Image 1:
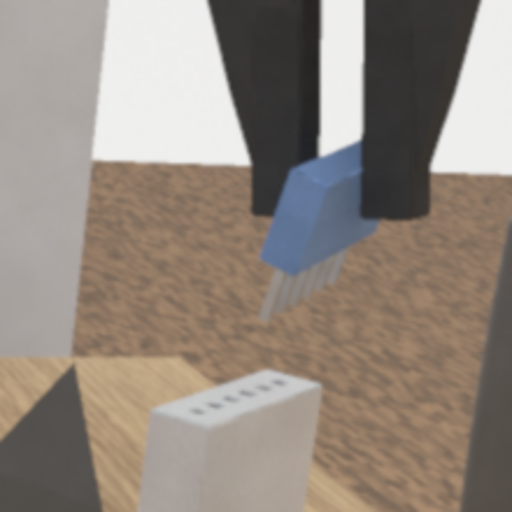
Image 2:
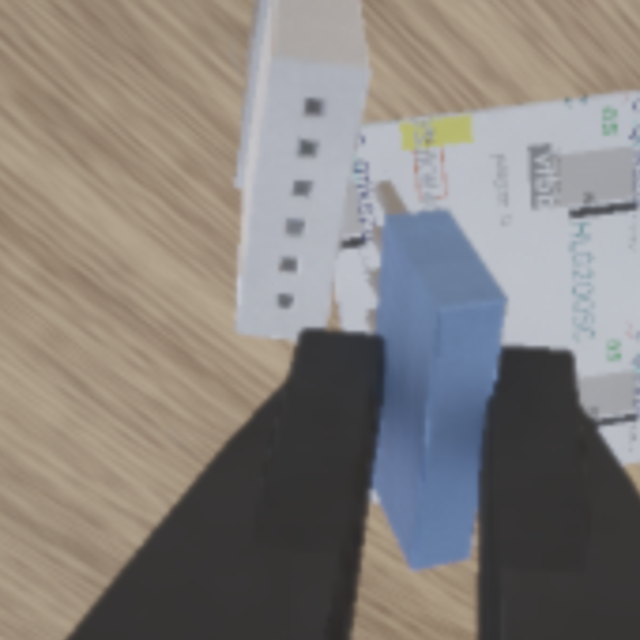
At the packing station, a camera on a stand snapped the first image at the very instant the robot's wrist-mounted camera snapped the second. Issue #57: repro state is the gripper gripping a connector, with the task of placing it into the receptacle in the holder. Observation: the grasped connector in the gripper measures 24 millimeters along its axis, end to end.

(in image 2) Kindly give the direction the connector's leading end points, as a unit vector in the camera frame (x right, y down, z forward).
[-0.39, -0.50, 0.78]
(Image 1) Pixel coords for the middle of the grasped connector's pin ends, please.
[298, 299]
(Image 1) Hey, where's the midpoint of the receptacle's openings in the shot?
[239, 396]
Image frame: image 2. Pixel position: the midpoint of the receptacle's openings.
[298, 209]
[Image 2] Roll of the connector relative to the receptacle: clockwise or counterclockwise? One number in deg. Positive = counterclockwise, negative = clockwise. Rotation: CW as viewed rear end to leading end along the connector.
+6
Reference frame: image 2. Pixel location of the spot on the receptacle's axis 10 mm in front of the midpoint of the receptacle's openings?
[299, 253]
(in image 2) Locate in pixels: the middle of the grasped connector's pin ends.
[374, 294]
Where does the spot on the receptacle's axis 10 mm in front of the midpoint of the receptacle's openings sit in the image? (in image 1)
[247, 335]
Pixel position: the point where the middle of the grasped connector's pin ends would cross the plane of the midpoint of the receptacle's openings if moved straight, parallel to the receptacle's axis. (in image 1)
[282, 407]
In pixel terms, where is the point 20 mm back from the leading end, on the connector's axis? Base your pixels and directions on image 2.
[441, 420]
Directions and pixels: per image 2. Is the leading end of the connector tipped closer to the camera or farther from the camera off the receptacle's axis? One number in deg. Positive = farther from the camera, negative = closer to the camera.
-5
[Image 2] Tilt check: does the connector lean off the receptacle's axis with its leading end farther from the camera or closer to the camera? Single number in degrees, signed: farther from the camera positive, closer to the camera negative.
-5
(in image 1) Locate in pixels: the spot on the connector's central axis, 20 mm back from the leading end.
[343, 181]
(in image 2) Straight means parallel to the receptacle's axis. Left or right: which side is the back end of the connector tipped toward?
Right
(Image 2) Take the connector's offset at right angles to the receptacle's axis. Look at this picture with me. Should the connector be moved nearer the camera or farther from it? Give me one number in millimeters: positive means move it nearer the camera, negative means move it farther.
+1.1 mm
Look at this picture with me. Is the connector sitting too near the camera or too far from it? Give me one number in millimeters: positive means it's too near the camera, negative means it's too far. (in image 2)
-1.1 mm
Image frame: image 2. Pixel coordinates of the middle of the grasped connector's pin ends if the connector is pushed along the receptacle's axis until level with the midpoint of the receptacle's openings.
[364, 213]
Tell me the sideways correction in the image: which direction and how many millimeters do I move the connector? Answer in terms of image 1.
Left, 6.9 mm
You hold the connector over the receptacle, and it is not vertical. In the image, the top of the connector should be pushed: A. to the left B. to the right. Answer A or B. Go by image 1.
A
